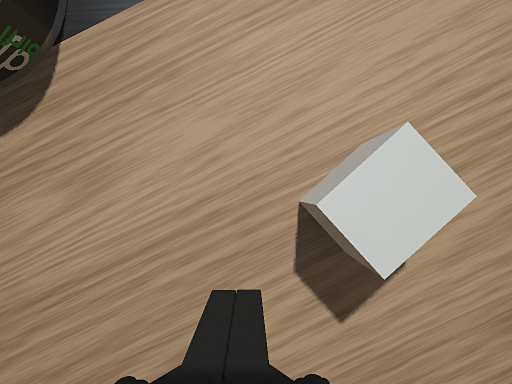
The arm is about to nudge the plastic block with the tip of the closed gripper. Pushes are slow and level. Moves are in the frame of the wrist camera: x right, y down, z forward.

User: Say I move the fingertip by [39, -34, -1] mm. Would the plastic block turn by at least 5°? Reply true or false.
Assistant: false

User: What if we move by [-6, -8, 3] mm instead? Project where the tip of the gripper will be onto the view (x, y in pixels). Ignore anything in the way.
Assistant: [222, 285]
